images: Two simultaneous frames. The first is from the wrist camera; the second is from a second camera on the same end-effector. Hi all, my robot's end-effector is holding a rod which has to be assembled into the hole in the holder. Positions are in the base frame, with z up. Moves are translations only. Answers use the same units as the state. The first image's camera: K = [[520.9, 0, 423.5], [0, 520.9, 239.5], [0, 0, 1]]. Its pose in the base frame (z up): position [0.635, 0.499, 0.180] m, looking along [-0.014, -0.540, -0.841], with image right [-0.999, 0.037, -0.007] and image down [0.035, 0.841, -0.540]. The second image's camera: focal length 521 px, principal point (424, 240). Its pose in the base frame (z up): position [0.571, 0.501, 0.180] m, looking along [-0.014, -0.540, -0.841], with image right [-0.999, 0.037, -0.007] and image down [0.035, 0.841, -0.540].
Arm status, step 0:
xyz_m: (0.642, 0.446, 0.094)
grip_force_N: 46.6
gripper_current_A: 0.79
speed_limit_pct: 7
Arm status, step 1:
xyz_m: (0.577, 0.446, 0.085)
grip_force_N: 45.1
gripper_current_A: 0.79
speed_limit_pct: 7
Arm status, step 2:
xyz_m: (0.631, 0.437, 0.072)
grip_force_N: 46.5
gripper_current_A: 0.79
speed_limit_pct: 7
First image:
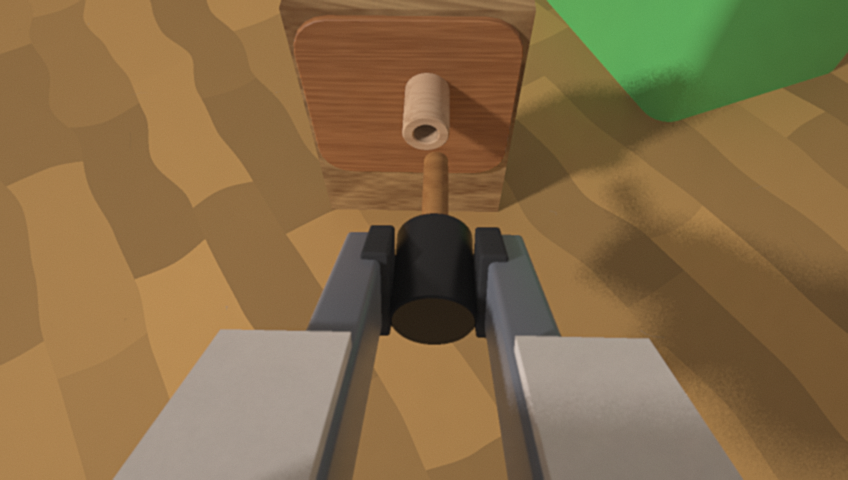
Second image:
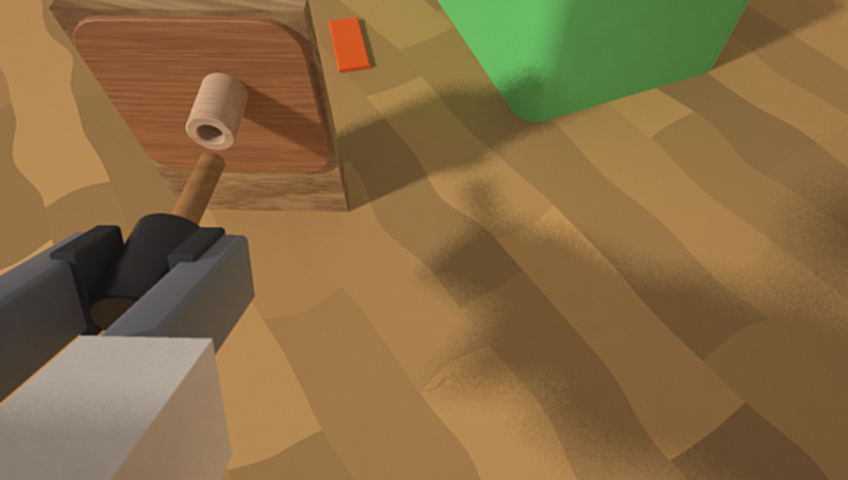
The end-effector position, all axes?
(0.631, 0.437, 0.072)
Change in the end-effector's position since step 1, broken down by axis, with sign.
(0.054, -0.009, -0.013)
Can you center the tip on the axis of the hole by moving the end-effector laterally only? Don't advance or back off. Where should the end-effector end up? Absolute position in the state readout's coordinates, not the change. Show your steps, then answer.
Now at (0.631, 0.437, 0.072)
Move by (0.003, 0.000, 0.000)
x: 0.631 + 0.003 = 0.634
y: 0.437 + 0.000 = 0.437
z: 0.072 + 0.000 = 0.072
Answer: (0.634, 0.437, 0.072)
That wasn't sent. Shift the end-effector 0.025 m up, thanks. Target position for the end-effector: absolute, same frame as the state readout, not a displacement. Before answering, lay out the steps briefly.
Now at (0.631, 0.437, 0.072)
Move by (0.000, 0.000, 0.025)
x: 0.631 + 0.000 = 0.631
y: 0.437 + 0.000 = 0.437
z: 0.072 + 0.025 = 0.097
Answer: (0.631, 0.437, 0.097)
